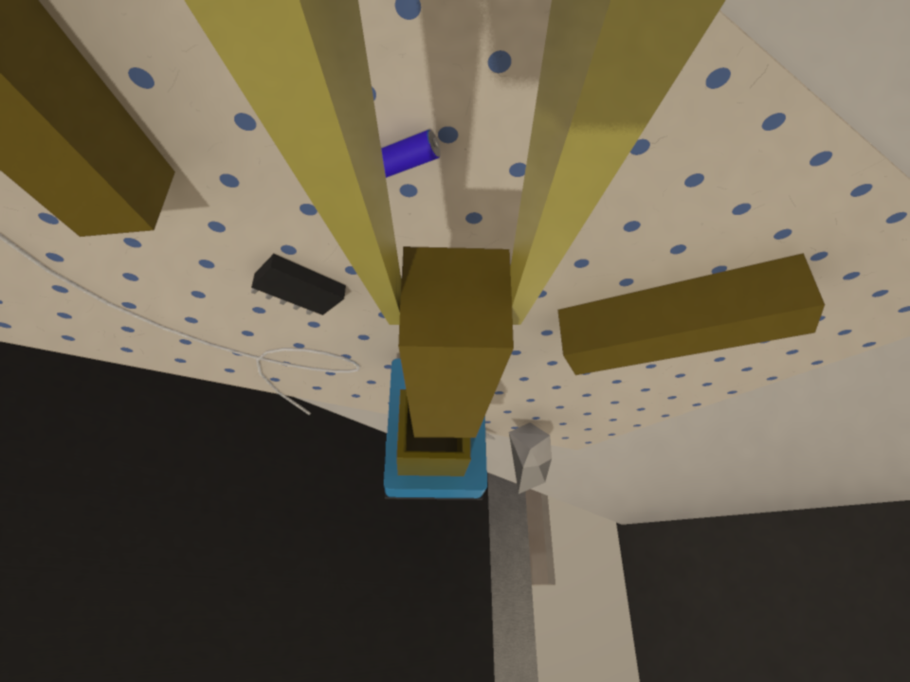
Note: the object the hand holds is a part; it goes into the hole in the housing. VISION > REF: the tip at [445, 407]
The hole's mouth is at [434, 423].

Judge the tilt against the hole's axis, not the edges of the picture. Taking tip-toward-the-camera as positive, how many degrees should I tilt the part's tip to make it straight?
6.7 degrees

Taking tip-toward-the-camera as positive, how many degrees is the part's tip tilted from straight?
-6.7 degrees

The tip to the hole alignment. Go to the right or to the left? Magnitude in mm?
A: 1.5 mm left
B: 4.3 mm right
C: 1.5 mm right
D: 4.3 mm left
D

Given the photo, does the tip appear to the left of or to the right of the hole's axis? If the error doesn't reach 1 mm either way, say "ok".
right

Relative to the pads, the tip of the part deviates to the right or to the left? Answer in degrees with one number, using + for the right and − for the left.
-2.4

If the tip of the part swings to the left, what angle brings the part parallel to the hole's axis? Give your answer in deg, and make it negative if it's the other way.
+1.4
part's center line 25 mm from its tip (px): [446, 393]
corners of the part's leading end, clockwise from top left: [416, 378], [475, 378], [475, 437], [414, 436]
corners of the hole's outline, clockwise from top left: [407, 396], [462, 397], [462, 451], [405, 450]
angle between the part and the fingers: 2.7°
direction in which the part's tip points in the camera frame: [-0.04, 0.37, 0.93]
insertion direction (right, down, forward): [-0.08, 0.47, 0.88]
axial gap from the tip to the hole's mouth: 26.8 mm
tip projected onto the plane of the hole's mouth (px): [442, 424]
